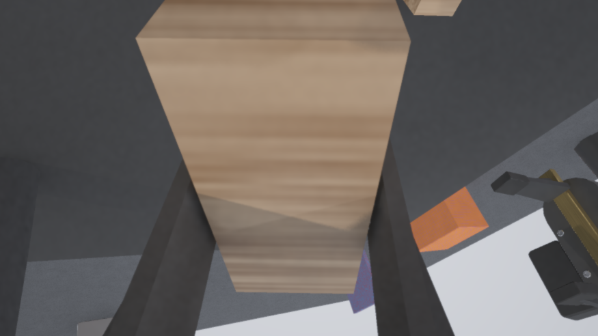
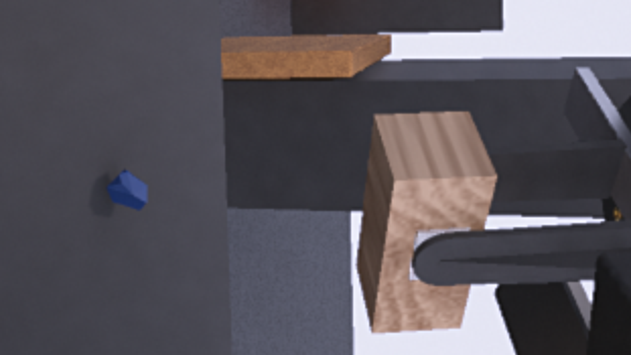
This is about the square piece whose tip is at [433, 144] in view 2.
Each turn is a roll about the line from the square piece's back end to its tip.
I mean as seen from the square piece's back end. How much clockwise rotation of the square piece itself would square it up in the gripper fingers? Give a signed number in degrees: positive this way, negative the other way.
0.0
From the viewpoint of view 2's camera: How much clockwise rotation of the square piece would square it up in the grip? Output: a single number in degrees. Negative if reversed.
0.0
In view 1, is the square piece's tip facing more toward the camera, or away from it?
Away
